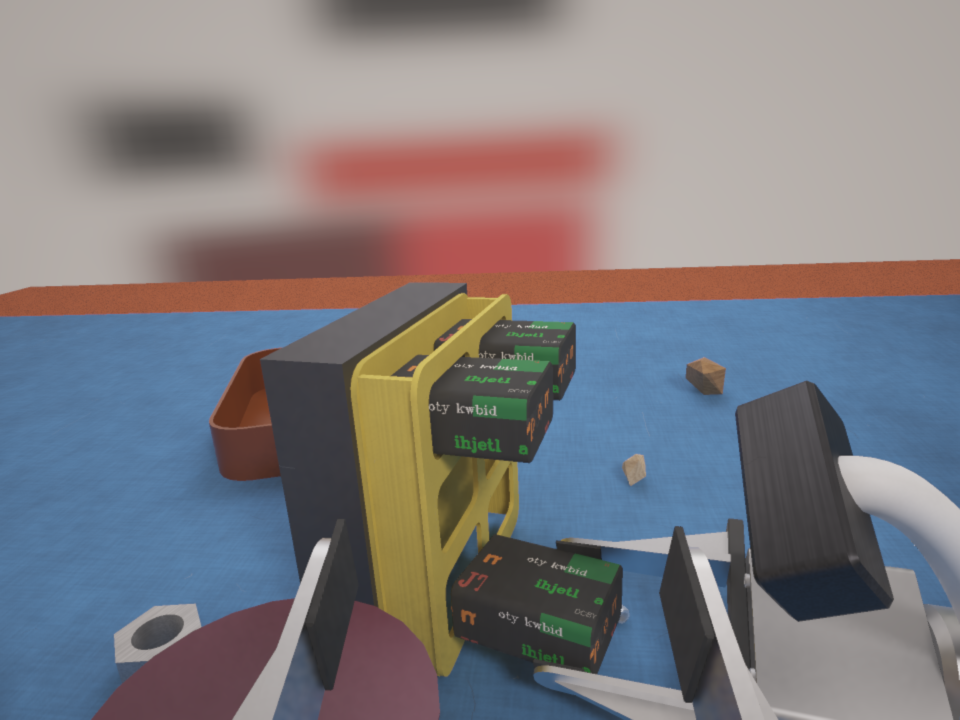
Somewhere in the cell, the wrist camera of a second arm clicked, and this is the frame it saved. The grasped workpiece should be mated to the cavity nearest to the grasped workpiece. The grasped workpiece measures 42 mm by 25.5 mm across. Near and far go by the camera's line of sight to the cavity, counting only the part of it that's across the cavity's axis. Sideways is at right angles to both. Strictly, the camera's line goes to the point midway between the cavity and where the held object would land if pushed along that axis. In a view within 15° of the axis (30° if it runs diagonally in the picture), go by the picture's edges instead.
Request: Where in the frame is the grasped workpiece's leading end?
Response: (475, 582)

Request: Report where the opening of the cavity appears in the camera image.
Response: (465, 577)

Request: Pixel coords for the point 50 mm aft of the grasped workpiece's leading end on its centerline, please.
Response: (590, 615)

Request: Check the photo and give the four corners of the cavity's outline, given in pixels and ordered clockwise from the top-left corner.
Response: (480, 516), (483, 571), (449, 644), (444, 583)

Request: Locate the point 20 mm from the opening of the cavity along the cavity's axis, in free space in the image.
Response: (511, 584)

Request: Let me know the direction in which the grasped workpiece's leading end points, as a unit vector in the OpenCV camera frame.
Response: [-0.89, -0.09, 0.44]

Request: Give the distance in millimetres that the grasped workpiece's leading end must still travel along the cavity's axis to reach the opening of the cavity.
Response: 5 mm

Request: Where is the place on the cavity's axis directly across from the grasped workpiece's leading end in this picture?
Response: (477, 578)

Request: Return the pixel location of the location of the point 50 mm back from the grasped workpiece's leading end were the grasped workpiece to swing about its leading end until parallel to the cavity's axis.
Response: (595, 602)

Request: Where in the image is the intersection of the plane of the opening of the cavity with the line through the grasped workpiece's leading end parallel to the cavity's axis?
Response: (464, 580)

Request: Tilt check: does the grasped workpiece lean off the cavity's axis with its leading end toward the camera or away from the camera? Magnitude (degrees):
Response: Away, 7°

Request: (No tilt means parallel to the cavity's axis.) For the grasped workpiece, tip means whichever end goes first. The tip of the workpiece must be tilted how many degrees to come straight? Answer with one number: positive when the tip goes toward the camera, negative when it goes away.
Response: +7°

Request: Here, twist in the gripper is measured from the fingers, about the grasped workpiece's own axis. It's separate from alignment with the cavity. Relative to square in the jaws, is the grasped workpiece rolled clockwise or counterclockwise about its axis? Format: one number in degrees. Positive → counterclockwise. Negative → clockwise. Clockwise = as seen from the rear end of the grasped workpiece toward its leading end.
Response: -26

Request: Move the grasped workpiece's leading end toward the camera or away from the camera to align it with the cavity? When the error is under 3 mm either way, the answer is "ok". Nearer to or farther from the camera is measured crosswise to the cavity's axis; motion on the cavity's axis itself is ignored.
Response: ok

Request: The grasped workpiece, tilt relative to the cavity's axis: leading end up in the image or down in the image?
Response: Up

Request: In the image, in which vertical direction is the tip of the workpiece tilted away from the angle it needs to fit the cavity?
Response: Up

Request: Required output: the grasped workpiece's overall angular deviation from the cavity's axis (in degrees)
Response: 9°
